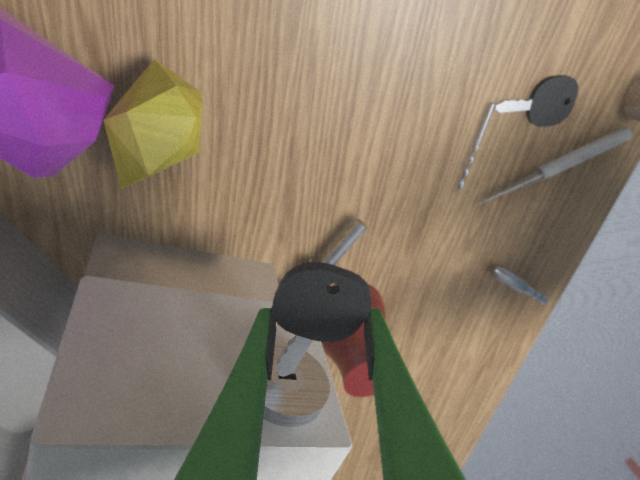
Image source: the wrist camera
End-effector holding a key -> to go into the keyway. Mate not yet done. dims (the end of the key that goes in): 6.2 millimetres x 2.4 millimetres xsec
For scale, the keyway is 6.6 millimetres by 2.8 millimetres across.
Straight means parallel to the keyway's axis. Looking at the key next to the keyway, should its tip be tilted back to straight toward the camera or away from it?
Its tip should be tilted back toward the camera.
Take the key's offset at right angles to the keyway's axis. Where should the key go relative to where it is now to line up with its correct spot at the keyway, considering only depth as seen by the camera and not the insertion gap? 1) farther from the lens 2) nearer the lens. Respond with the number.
1
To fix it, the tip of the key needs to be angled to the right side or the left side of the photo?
It needs to be angled to the right side.
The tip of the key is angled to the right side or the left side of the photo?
It is angled to the left side.
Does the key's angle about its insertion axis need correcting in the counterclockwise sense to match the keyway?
Yes.
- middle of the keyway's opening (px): (287, 376)
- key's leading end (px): (281, 372)
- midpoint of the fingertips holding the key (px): (320, 317)
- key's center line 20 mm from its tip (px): (303, 334)
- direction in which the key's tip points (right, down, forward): [-0.39, 0.74, 0.55]
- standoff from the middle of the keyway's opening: 2.6 mm
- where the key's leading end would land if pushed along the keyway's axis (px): (278, 378)
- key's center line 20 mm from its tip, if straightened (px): (302, 329)
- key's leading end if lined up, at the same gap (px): (289, 370)
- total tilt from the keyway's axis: 6 degrees
